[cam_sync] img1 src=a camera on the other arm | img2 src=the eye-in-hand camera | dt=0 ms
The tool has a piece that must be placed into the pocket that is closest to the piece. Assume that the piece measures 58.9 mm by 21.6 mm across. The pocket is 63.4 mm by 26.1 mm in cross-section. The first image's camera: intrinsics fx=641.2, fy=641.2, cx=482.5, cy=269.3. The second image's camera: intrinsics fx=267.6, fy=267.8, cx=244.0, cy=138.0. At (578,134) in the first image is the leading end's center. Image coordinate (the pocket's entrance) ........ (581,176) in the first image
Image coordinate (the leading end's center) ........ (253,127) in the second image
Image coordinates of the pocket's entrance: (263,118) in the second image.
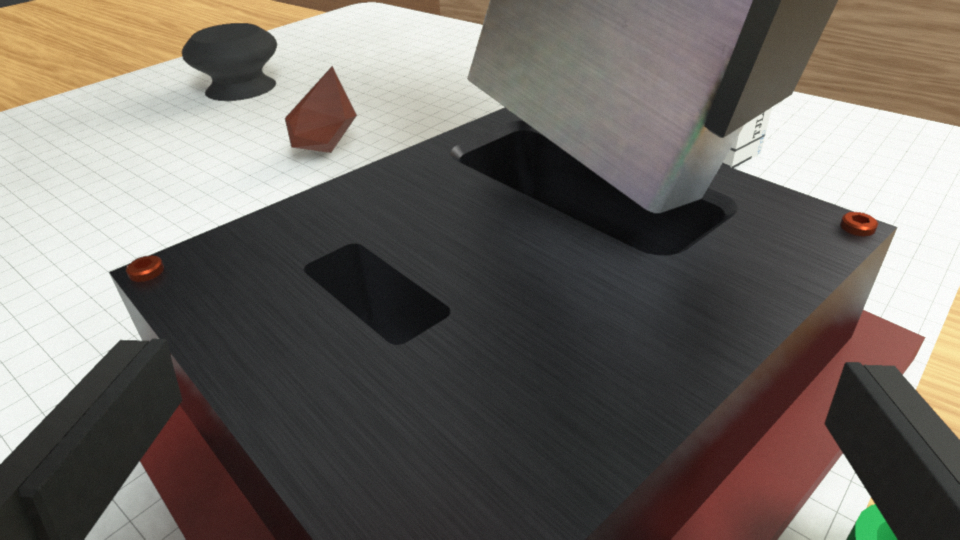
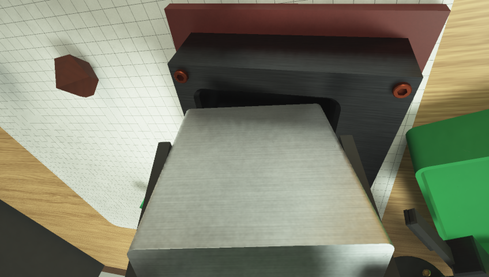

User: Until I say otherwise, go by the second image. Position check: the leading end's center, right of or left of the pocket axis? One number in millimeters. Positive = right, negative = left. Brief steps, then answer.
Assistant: Leading end at (253,127), pocket at (263,118)
Gap along the axis ≈ 8.9 mm
Pushed straight in, it lands at (257,114)
Its miss has a component of 7.0 px left
Scale that way ≈ 2.1 px/mm
Offset = 7.0 / 2.1 = 3.3 mm
=> -3.3

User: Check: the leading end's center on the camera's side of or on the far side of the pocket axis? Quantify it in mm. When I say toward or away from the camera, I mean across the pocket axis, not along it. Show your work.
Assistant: The second image: leading end at (253,127), pocket at (263,118)
The first image: leading end at (578,134), pocket at (581,176)
Let g be the gap along the axis, d the offset away from the second image's camera, and s the offset to the right in the second image
s ≈ -3.3 mm
In the second image it looks 5.3 mm out along the axis: 0.69 g + 0.72 d + 0.01 s = 5.3
In the first image it looks 9.4 mm out along the axis: 0.88 g - 0.3 d - 0.38 s = 9.4
Solving: g = 8.9 mm, d = -1.1 mm
=> 1.1 mm to the camera's side

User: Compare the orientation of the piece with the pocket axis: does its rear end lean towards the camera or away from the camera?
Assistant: Towards

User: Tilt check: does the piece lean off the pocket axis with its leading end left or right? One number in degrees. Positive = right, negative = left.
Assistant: -9
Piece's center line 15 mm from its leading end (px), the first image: (605,72)
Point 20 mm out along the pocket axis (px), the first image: (586,93)
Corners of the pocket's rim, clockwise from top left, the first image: (450,152), (523,120), (736,204), (664,255)
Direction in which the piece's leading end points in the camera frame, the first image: [-0.29, 0.76, 0.58]
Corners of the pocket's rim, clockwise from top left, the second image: (195,91), (337,102), (328,143), (206,130)
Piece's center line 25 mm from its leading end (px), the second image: (254,161)
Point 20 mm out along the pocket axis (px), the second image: (255,149)
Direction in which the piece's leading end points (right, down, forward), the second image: [0.01, -0.54, 0.84]
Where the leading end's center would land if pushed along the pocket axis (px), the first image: (576,169)
